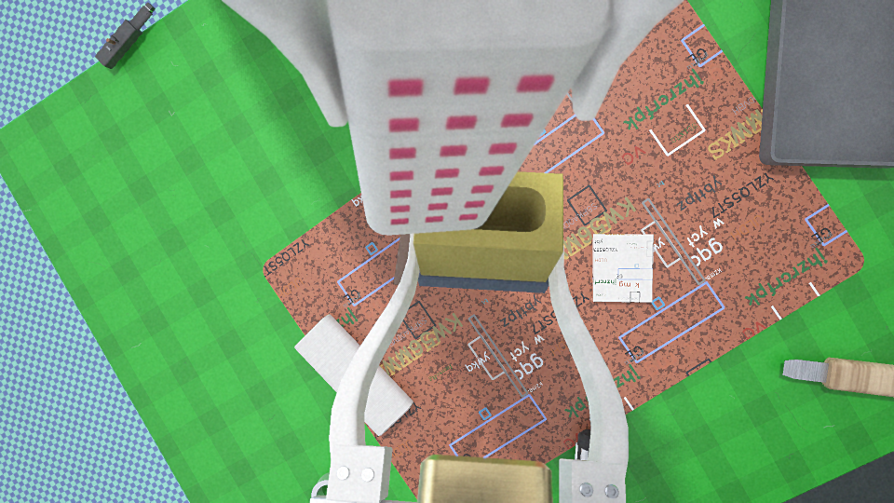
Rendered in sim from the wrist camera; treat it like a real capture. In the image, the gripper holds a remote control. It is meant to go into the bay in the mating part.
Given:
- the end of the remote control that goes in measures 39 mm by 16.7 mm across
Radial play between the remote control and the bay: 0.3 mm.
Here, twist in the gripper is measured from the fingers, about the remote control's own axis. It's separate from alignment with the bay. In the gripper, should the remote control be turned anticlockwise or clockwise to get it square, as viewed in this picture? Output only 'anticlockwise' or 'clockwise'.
clockwise
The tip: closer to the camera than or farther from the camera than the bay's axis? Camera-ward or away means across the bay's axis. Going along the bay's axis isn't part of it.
closer
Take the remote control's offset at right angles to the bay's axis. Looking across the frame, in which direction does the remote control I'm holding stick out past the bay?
To the left.
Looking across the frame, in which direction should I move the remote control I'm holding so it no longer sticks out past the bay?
To the right.
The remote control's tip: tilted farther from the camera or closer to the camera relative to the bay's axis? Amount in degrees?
farther, 6°
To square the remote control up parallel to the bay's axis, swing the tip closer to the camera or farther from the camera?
closer
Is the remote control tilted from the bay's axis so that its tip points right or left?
left
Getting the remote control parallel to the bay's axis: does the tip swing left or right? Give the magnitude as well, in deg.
right, 7°
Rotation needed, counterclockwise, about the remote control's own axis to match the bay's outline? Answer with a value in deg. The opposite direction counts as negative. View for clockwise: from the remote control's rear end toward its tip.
-10
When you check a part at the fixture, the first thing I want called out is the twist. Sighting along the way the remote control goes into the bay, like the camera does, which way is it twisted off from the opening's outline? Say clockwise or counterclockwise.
counterclockwise
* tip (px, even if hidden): (427, 207)
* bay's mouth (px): (489, 207)
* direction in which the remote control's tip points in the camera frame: [-0.11, 0.22, 0.97]
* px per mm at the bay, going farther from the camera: 2.6
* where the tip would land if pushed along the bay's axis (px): (430, 228)
